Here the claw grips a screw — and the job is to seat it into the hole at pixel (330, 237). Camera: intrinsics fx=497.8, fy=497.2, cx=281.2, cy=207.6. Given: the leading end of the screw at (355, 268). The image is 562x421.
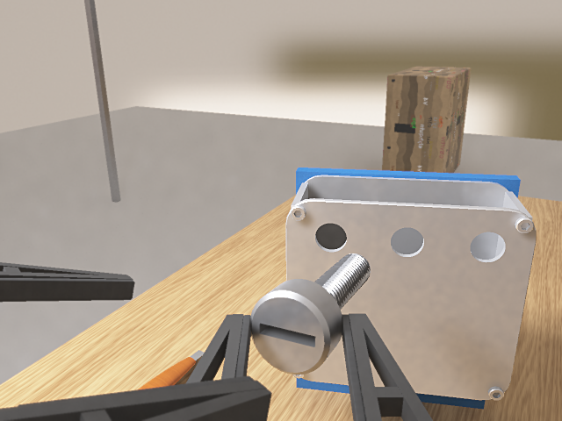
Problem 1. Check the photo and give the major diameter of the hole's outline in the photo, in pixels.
32
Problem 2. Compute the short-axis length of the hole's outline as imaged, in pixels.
29
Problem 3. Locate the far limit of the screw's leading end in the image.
(352, 283)
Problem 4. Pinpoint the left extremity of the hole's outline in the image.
(315, 235)
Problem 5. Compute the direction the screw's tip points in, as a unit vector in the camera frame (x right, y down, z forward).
[0.42, -0.17, 0.89]
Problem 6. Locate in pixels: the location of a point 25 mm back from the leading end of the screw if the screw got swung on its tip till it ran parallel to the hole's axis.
(351, 304)
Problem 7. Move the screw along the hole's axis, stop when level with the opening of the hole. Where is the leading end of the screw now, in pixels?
(358, 240)
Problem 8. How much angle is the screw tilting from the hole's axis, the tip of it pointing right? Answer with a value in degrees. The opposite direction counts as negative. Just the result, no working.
16
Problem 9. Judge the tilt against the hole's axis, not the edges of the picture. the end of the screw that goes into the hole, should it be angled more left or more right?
left
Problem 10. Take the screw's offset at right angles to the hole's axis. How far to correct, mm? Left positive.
11.1 mm
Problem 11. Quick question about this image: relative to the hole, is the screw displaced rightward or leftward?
It's displaced rightward.
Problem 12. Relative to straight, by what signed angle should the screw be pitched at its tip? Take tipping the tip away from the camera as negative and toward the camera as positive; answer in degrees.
+7°
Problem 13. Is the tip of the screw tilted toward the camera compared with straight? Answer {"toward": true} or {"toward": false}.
{"toward": false}
